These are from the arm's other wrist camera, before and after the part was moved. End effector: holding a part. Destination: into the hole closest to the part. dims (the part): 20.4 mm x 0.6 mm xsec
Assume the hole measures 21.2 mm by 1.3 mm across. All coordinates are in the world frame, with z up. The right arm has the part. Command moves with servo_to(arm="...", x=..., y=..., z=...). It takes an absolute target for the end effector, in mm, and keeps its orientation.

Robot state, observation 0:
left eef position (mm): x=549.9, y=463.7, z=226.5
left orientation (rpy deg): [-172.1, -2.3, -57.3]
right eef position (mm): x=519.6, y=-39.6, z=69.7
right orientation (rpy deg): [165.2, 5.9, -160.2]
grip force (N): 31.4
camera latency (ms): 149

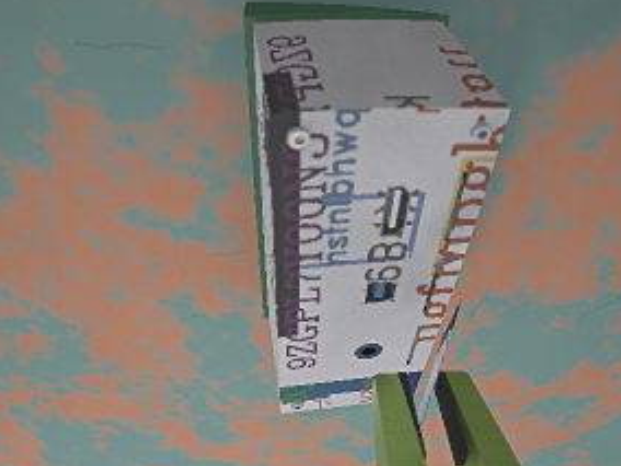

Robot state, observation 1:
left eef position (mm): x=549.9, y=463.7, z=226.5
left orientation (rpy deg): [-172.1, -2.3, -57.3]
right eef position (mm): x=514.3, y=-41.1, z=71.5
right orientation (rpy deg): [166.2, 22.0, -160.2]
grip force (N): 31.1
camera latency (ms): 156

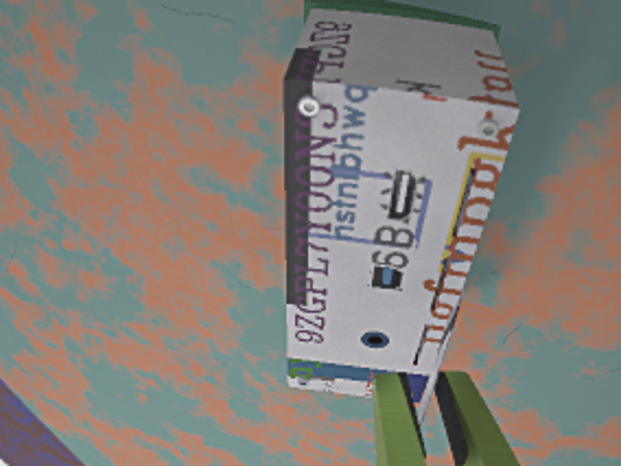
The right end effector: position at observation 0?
x=519.6, y=-39.6, z=69.7
